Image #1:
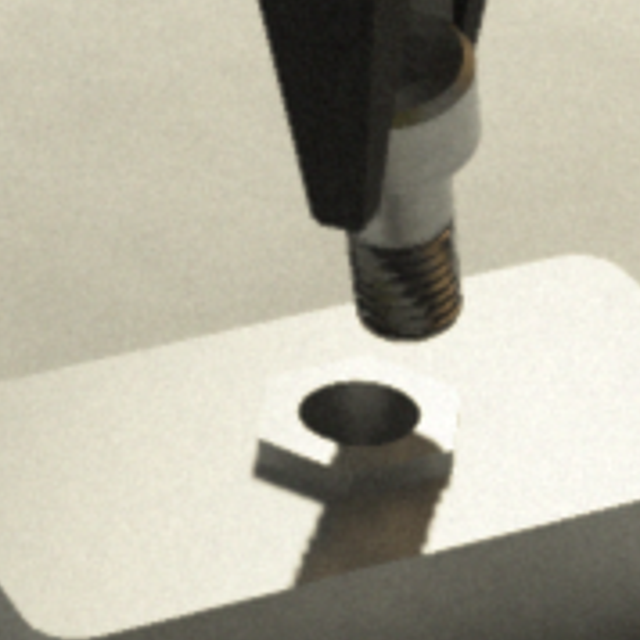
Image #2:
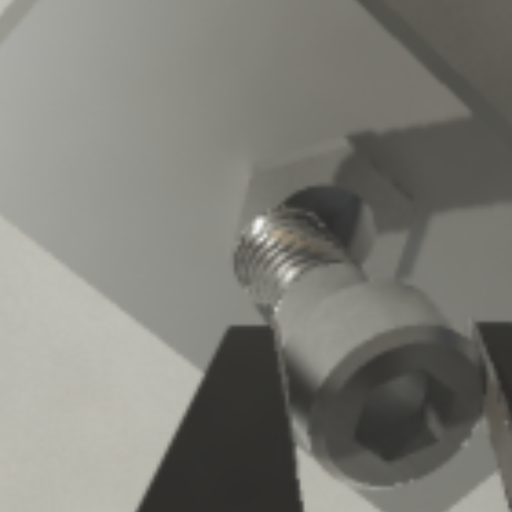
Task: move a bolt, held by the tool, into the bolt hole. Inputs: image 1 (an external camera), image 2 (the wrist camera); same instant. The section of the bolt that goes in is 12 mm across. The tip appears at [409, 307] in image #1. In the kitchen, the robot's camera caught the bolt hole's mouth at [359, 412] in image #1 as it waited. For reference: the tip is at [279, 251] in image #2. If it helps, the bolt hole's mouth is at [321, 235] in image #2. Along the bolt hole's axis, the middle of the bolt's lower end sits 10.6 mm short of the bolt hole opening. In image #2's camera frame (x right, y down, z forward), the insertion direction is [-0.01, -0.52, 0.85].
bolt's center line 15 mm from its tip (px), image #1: [399, 206]
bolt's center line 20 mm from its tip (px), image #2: [343, 336]
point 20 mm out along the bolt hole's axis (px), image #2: [338, 313]
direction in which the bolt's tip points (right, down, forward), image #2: [-0.27, -0.51, 0.82]
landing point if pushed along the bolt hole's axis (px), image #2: [273, 213]
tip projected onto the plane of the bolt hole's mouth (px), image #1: [406, 391]
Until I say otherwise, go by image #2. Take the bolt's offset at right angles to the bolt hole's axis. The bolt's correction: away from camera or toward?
Away from the camera.
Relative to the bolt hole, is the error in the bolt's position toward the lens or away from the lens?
Toward the lens
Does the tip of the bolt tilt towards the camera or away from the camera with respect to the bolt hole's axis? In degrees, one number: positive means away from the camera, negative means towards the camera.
-4
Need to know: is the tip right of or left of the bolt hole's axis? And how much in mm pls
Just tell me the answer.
5 mm left
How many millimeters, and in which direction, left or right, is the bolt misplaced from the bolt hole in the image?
5 mm, left
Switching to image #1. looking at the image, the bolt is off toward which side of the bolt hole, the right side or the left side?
the right side
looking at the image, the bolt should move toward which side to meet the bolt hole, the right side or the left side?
the left side
